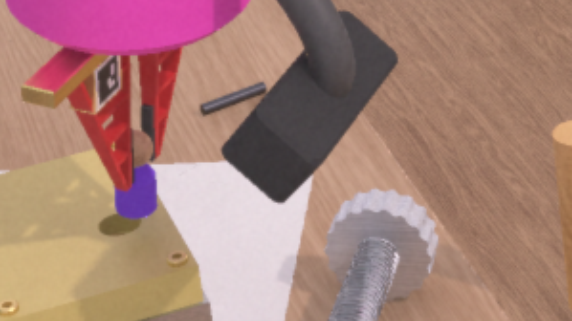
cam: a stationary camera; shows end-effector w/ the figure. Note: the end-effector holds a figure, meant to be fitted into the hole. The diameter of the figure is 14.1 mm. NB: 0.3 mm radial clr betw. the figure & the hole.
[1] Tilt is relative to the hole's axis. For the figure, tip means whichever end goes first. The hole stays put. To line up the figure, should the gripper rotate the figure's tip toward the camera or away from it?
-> Rotate the tip 5° toward the camera.

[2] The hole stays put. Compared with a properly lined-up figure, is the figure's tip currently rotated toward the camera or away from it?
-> The tip is rotated 5° away from the camera.

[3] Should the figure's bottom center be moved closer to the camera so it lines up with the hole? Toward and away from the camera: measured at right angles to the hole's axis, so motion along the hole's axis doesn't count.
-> no

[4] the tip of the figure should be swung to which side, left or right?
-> right

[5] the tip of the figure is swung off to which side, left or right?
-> left
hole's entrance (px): (119, 224)
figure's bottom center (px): (136, 207)
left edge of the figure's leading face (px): (116, 209)
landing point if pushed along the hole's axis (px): (139, 226)
